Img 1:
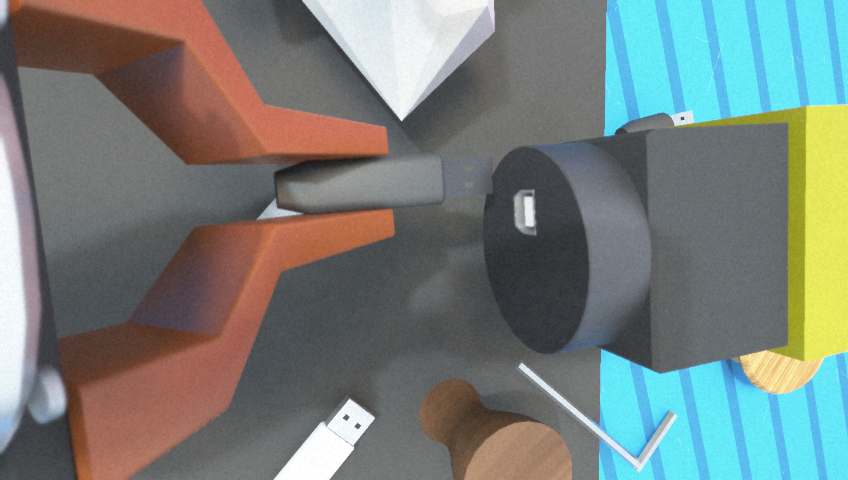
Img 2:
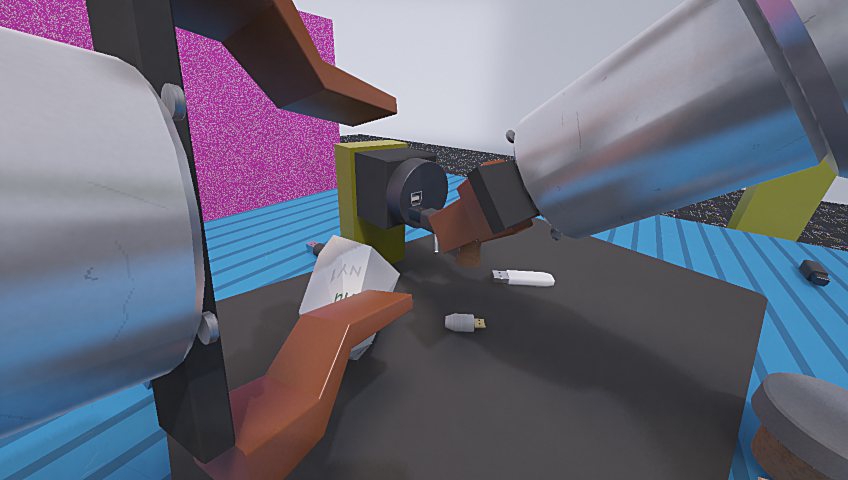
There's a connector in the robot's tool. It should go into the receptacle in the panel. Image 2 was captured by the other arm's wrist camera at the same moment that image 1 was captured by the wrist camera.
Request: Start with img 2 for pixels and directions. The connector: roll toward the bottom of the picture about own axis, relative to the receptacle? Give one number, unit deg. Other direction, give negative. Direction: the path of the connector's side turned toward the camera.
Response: 0
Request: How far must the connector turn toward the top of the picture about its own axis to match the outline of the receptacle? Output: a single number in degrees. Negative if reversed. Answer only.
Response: 0
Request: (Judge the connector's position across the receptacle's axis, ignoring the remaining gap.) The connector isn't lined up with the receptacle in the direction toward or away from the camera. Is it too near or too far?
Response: Too near
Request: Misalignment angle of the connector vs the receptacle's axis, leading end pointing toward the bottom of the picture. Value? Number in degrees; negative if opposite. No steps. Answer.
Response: 0
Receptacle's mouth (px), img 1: [524, 211]
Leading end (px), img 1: [485, 175]
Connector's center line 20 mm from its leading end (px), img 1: [399, 181]
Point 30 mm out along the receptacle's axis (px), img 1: [392, 224]
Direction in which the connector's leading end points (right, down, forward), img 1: [0.94, -0.10, 0.32]
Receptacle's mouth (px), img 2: [416, 198]
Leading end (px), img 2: [412, 212]
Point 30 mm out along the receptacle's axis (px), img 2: [451, 211]
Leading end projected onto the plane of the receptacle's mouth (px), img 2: [406, 209]
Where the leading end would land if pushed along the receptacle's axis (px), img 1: [509, 173]
